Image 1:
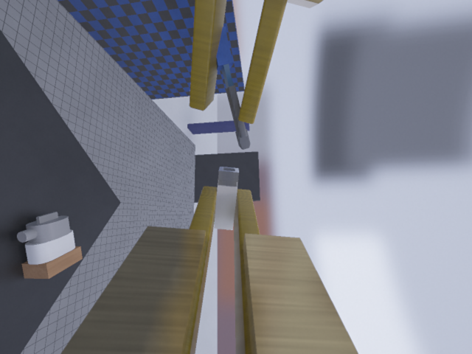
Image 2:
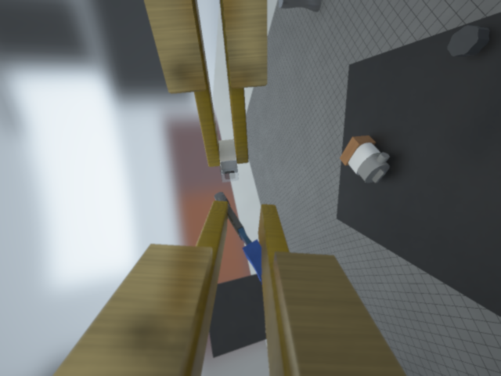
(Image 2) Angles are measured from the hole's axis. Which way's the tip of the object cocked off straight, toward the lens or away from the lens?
Away
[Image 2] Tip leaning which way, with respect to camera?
Away from the camera.
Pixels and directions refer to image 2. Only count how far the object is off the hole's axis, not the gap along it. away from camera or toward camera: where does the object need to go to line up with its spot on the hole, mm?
toward camera, 5 mm
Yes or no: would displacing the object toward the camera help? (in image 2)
Yes
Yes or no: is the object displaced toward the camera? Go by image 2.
No
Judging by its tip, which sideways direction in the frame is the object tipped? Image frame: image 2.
Left
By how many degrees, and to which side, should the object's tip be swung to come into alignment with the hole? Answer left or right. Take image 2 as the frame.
20.6 degrees, right
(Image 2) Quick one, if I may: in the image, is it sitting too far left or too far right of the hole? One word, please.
left
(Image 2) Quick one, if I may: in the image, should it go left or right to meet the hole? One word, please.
right
